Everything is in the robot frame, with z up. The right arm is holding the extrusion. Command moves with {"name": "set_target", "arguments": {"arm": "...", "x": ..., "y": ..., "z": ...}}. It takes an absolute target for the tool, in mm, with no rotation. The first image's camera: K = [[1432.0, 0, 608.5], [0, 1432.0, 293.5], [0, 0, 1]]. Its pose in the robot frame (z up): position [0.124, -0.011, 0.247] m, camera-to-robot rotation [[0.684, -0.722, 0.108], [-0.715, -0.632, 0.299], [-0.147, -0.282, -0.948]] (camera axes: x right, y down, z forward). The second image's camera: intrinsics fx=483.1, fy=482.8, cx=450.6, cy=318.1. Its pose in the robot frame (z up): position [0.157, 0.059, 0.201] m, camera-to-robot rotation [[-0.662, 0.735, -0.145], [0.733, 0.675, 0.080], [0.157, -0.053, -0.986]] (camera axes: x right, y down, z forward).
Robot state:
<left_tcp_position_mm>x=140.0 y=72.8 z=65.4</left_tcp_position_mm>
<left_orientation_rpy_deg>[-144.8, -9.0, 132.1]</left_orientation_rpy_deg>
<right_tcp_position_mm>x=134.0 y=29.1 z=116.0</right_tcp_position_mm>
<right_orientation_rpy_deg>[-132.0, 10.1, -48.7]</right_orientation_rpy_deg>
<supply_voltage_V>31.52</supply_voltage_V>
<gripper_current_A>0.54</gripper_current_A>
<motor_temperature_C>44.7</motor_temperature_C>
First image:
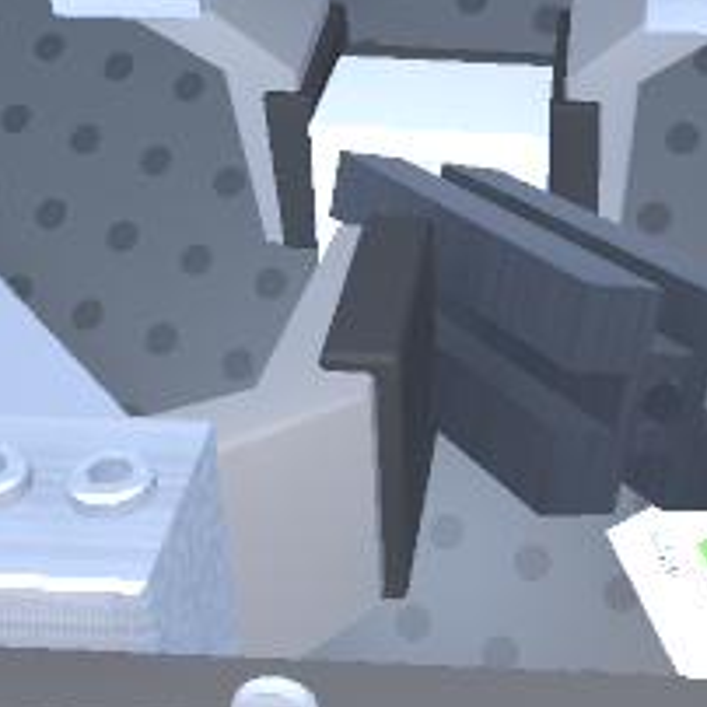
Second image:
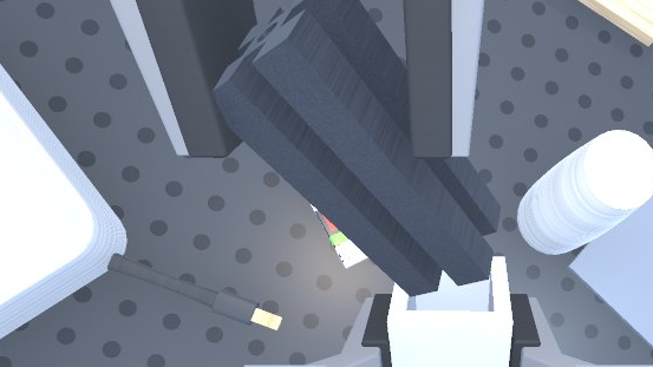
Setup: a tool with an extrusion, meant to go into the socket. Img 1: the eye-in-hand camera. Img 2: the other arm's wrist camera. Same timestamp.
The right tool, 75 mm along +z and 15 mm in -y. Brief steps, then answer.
Now at x=134.0 y=29.1 z=116.0
Move by x=0.0 y=-15.0 z=75.0
x: 134.0 + 0.0 = 134.0
y: 29.1 - 15.0 = 14.1
z: 116.0 + 75.0 = 191.0
Answer: {"name": "set_target", "arguments": {"arm": "right", "x": 134.0, "y": 14.1, "z": 191.0}}
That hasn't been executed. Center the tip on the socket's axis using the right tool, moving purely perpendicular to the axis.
{"name": "set_target", "arguments": {"arm": "right", "x": 131.3, "y": 26.2, "z": 111.4}}
